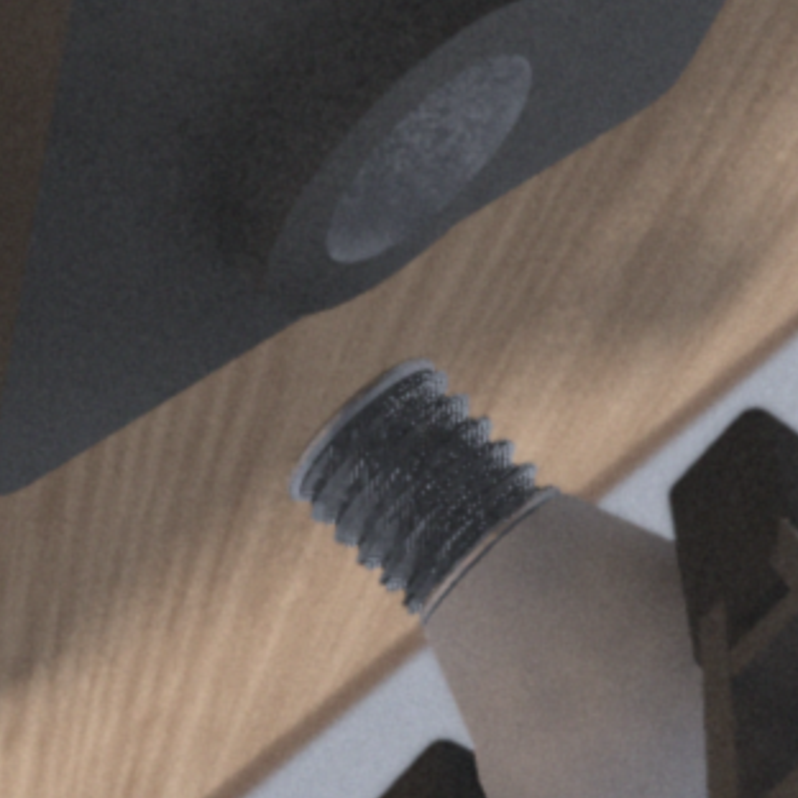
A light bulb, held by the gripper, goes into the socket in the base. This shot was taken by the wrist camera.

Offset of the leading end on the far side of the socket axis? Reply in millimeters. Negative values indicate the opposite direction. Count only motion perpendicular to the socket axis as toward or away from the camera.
20.2
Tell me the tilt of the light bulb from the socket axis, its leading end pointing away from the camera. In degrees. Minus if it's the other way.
0.2
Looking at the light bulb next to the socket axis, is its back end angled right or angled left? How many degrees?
0.4° right
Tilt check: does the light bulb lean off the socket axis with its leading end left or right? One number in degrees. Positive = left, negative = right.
0.4
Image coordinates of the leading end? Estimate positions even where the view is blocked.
[357, 423]
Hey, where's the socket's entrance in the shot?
[431, 160]
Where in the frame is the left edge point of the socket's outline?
[331, 256]
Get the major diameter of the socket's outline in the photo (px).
276
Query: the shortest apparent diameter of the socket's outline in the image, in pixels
91
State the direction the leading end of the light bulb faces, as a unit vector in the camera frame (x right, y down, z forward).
[-0.71, -0.70, 0.05]
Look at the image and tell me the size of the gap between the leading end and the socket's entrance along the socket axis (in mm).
1.6
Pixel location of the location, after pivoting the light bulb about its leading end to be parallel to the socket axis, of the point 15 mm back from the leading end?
[531, 600]
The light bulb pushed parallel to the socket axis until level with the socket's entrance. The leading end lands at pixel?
[338, 404]
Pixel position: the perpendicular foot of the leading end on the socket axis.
[454, 184]
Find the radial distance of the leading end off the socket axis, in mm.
23.9
